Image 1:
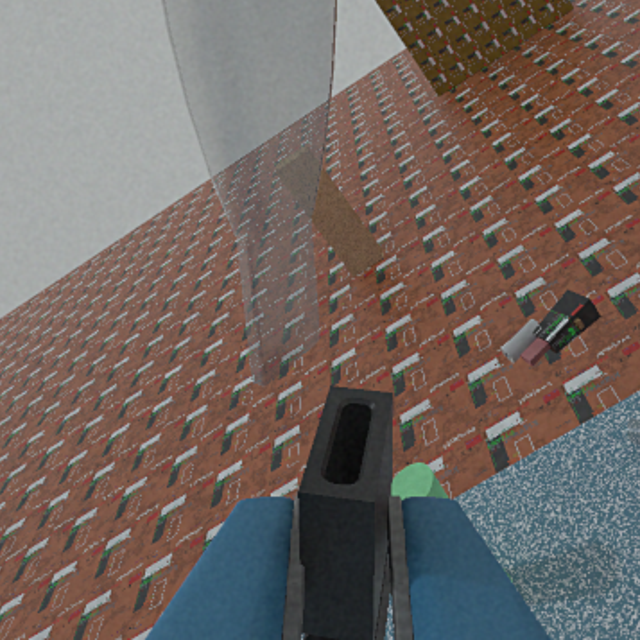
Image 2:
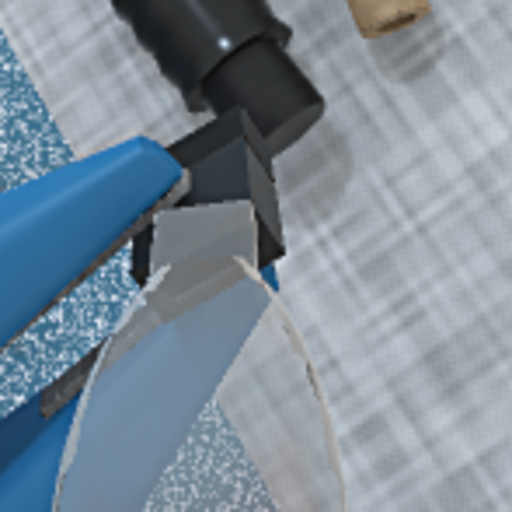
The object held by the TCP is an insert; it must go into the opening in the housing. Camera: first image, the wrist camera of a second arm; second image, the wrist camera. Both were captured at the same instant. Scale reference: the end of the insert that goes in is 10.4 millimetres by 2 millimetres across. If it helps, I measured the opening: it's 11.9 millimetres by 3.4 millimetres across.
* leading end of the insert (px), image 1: [287, 359]
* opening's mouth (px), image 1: [350, 437]
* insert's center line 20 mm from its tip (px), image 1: [272, 191]
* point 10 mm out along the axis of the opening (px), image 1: [349, 355]
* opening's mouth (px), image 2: [207, 264]
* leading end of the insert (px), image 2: [205, 213]
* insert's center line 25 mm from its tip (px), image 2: [202, 328]
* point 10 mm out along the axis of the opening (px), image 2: [209, 311]
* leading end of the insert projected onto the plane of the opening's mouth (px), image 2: [204, 190]
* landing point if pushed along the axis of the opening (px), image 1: [288, 402]

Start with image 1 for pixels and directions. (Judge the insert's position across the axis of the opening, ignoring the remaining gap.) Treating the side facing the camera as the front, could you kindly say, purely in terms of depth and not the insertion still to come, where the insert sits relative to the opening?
Behind it

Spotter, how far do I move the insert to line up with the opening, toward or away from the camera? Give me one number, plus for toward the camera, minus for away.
+6 mm

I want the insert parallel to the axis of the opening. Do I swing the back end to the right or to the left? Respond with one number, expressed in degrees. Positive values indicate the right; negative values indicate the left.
3

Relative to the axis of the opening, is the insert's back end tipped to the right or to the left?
left

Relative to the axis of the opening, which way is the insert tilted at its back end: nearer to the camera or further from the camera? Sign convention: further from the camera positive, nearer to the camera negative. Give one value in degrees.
1

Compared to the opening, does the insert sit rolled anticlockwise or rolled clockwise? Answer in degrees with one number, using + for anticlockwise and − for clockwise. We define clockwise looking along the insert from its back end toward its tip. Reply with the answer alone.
-24

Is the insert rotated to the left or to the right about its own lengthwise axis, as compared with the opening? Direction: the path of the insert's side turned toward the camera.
left

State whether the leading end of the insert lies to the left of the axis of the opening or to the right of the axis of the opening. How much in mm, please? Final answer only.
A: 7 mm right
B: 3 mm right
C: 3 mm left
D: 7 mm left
D

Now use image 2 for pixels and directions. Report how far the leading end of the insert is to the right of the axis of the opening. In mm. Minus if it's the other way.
0

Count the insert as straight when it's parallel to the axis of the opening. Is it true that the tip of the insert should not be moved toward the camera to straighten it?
No

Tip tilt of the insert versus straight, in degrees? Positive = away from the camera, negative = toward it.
+3°
